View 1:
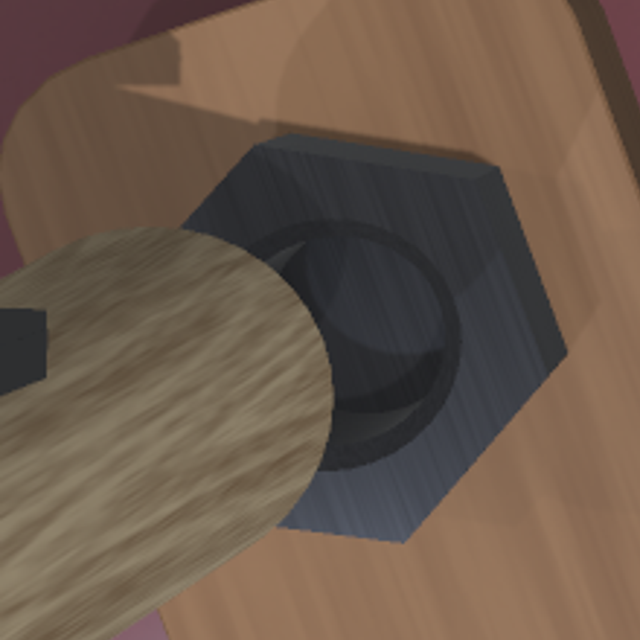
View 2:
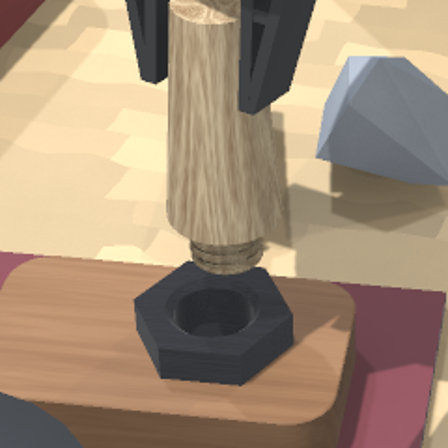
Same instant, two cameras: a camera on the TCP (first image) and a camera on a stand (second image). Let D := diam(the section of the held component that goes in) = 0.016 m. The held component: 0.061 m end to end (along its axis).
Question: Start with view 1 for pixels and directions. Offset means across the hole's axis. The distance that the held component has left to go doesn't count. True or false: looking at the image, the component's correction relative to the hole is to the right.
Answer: True
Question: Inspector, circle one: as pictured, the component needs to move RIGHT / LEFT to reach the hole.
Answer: Right
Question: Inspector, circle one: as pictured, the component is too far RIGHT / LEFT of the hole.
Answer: Left
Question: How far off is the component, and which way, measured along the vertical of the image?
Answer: 1 mm toward the top
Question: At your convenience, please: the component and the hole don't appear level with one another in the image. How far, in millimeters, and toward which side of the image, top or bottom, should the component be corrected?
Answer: Toward the bottom, 1 mm
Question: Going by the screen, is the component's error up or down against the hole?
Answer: The error is up on the screen.
